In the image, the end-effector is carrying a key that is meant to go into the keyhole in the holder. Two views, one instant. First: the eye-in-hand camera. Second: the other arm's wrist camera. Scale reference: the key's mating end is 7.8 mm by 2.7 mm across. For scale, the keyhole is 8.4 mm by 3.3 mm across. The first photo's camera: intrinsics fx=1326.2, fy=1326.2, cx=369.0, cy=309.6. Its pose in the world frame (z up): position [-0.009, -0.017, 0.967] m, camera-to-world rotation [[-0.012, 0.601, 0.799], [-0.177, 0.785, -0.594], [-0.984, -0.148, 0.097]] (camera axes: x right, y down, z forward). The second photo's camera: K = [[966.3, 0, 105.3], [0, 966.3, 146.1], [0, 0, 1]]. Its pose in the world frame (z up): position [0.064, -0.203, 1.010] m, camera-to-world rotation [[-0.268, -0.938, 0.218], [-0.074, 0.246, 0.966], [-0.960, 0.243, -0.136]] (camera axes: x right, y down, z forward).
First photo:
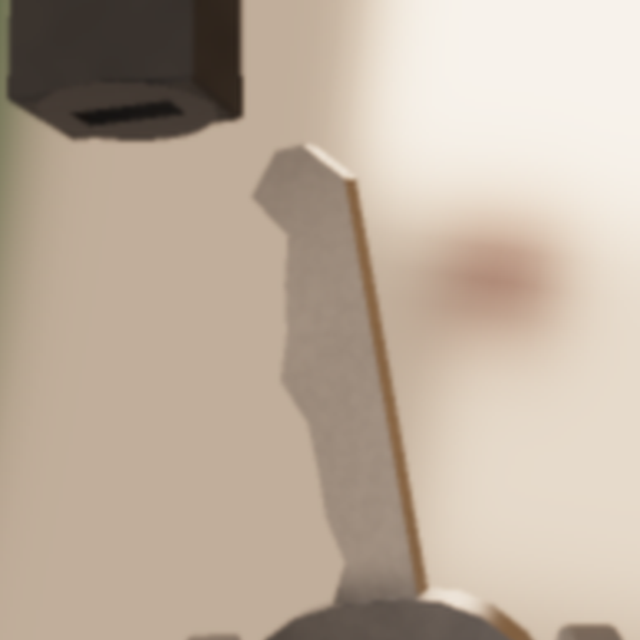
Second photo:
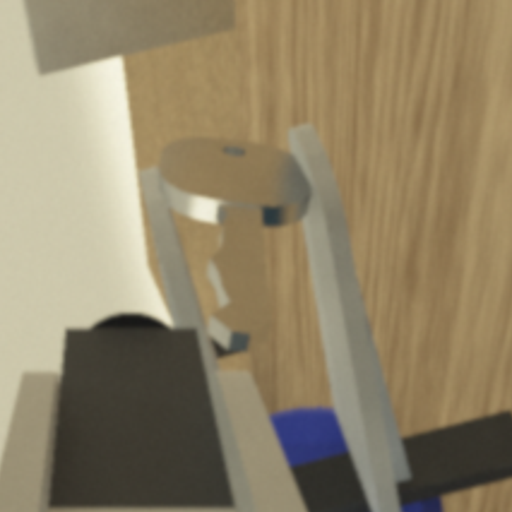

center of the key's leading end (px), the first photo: [296, 149]
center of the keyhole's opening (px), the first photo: [128, 113]
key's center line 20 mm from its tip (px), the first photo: [341, 411]
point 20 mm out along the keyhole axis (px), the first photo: [126, 367]
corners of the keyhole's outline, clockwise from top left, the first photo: [69, 112], [169, 99], [187, 113], [89, 125]
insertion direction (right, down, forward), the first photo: [-0.03, -0.98, 0.19]
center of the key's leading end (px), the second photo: [239, 341]
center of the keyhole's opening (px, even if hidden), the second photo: [130, 366]
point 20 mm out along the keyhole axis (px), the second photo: [126, 299]
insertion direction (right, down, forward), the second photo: [0.00, 0.24, -0.97]
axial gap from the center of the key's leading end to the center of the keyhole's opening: 4.1 mm
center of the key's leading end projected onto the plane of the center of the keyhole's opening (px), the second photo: [243, 357]
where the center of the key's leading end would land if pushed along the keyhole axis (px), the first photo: [295, 97]
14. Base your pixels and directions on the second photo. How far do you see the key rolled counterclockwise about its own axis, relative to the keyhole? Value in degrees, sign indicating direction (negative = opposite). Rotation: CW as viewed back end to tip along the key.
5
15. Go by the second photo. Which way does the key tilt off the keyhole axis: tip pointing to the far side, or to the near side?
far side
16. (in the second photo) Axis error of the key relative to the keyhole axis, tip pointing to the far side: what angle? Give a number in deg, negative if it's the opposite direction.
8
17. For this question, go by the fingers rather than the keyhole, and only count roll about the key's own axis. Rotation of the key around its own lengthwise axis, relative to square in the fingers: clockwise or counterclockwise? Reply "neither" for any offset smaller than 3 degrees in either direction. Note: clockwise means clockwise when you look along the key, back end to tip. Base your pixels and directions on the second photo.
counterclockwise
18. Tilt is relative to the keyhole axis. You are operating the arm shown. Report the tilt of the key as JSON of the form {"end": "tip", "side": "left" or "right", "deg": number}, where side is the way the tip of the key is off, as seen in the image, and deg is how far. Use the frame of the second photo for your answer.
{"end": "tip", "side": "left", "deg": 8}
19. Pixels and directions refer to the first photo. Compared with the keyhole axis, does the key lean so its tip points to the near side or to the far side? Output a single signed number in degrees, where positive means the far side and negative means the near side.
-6
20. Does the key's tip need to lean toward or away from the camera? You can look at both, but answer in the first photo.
It needs to lean away from the camera.
